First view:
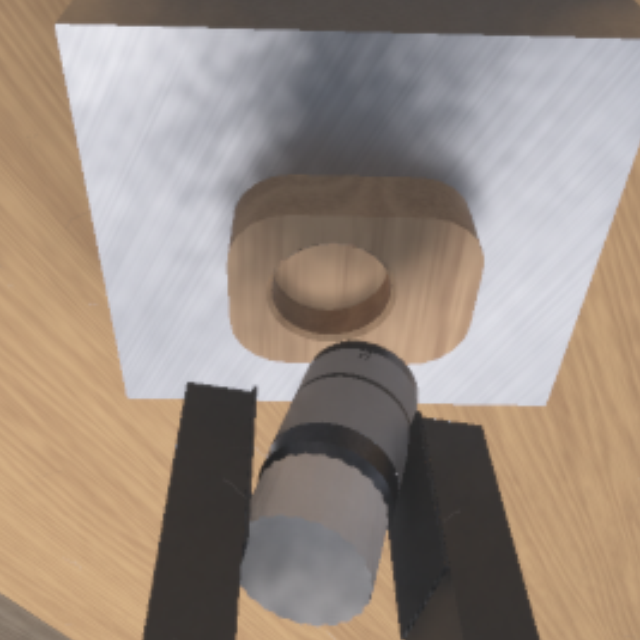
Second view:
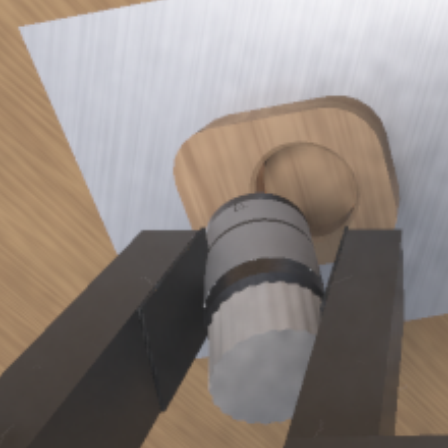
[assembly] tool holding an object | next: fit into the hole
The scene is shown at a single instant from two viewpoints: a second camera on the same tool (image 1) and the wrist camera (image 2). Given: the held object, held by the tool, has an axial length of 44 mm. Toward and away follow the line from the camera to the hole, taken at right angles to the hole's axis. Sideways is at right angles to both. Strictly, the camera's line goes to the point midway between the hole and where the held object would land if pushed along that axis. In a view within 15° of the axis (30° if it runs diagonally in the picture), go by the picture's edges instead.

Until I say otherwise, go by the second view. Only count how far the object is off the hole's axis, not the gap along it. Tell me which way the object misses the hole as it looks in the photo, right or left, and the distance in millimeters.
Left, 4.7 millimeters

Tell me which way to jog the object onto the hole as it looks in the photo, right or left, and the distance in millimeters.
Right, 4.7 millimeters

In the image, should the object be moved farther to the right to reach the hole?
Yes

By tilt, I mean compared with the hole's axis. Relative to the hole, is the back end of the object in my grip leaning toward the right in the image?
Yes

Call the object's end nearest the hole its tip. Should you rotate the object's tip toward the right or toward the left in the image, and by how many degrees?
Toward the right, 19.5°
